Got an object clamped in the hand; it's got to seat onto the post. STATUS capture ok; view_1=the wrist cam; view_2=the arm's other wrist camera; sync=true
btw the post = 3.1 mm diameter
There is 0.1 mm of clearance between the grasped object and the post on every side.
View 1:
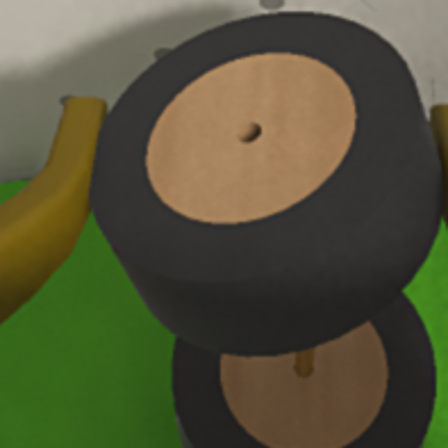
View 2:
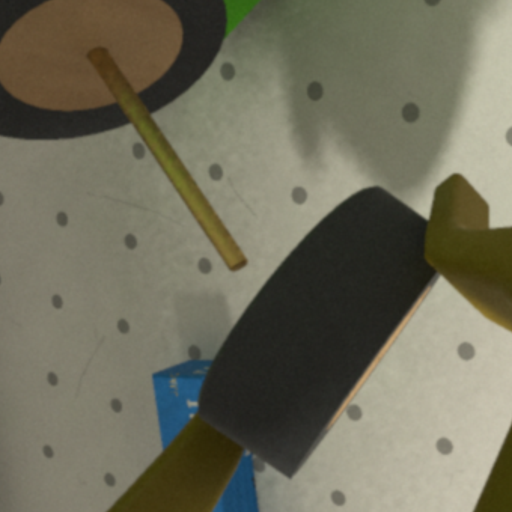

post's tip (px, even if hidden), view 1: x=312, y=256
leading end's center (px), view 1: x=284, y=211
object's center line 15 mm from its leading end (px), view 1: x=251, y=137
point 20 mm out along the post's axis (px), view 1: x=318, y=185
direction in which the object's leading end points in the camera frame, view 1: [0.29, 0.76, 0.58]
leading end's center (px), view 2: x=296, y=297
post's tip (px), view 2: x=239, y=266
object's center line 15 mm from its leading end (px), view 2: x=375, y=352
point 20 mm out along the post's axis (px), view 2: x=311, y=373
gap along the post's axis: 9 mm
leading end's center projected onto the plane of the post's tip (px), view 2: x=265, y=250
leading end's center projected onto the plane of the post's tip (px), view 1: x=283, y=242
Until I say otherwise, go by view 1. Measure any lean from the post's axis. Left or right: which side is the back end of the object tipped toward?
Left
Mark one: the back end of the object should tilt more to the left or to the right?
right
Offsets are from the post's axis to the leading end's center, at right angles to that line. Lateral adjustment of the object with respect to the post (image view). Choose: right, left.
Right
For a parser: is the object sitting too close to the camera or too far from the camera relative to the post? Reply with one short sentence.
It is too far from the camera.
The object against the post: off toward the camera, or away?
away
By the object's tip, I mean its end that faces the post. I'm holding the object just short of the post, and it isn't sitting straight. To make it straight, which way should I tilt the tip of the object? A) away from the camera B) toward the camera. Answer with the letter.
A
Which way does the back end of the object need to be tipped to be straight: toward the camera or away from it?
The back end needs to be tipped toward the camera.
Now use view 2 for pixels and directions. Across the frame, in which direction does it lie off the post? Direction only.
right
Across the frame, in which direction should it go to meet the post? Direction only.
left
